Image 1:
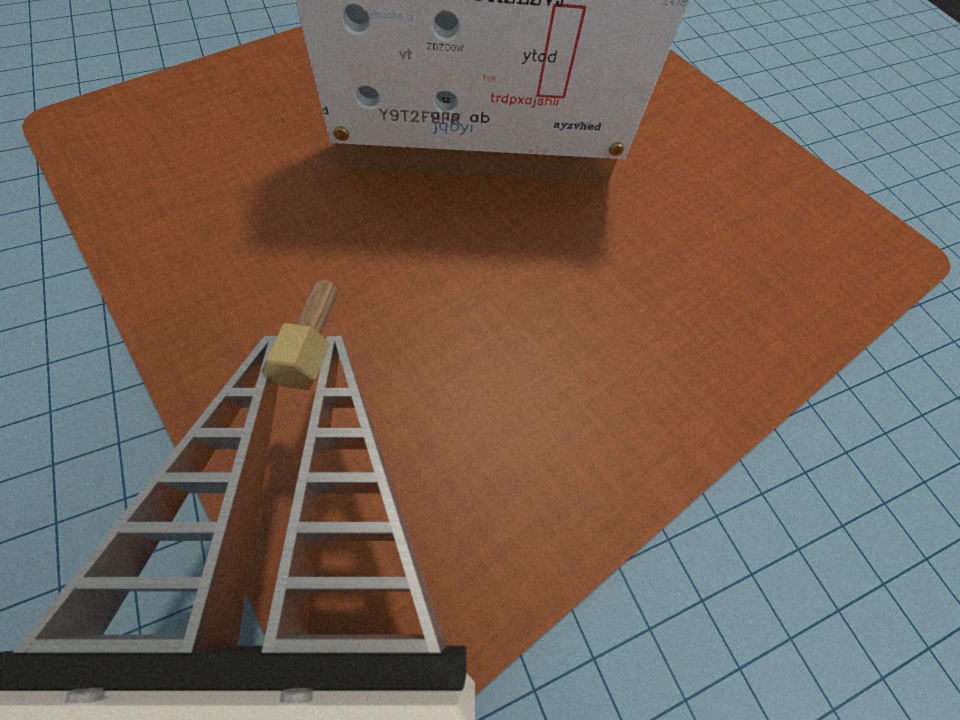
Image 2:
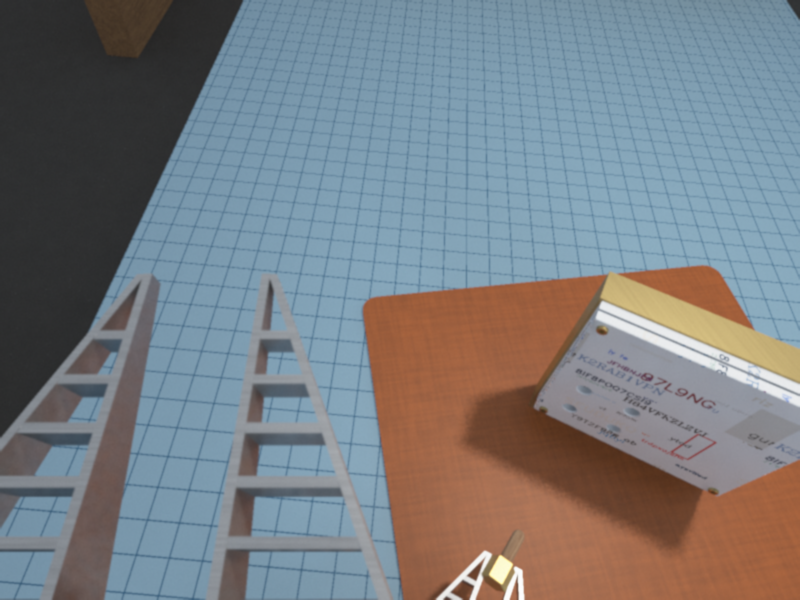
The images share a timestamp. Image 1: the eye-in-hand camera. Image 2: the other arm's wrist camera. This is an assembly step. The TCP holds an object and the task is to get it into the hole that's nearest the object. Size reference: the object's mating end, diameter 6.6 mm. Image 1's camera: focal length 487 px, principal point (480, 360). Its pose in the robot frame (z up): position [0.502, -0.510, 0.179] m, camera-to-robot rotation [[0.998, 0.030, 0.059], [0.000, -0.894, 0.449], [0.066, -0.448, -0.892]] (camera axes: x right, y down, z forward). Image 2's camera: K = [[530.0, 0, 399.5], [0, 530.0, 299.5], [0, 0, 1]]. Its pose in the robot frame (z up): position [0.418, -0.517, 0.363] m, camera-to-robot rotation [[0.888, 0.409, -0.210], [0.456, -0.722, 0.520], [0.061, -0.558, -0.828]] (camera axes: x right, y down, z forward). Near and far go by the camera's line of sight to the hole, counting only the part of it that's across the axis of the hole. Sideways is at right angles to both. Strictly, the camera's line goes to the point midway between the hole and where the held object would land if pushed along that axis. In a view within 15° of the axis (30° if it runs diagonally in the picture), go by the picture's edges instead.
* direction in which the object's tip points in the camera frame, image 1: [0.15, -0.82, 0.55]
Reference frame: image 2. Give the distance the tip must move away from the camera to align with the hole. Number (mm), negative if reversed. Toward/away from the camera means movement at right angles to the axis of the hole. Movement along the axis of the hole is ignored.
0.4
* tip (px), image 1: (328, 283)
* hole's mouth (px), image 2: (569, 408)
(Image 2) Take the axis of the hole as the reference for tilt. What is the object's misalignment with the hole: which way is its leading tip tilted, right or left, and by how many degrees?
Right, 8 degrees
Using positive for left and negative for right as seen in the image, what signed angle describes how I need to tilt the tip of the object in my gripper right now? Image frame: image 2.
8°
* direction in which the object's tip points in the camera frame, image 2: [0.58, -0.58, 0.57]
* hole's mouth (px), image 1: (367, 97)
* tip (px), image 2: (521, 531)
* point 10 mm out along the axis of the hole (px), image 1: (364, 116)
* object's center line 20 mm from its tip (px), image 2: (503, 563)
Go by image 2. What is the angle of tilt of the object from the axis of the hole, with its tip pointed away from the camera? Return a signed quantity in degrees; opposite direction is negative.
8
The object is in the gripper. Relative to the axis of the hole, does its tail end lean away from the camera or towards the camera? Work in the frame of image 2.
towards
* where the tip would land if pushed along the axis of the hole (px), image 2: (565, 406)
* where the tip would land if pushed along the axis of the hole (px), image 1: (360, 97)
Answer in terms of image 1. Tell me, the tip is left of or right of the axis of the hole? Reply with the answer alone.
left
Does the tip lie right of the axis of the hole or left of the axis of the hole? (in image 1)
left
